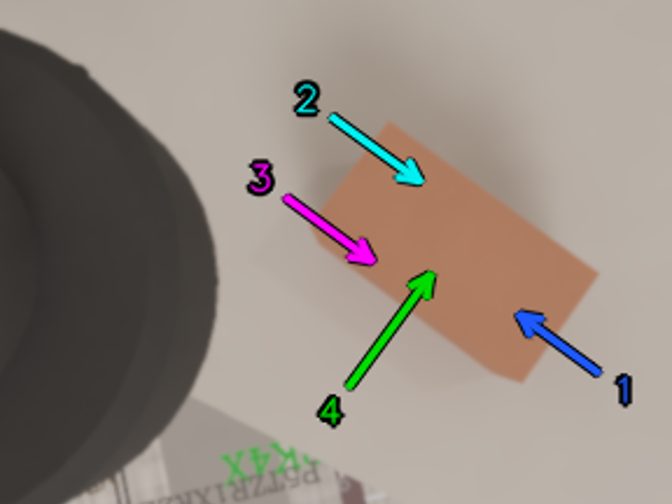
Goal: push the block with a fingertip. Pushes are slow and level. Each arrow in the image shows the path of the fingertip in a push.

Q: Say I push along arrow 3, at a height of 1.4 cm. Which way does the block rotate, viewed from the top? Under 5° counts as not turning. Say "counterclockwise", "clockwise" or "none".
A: counterclockwise
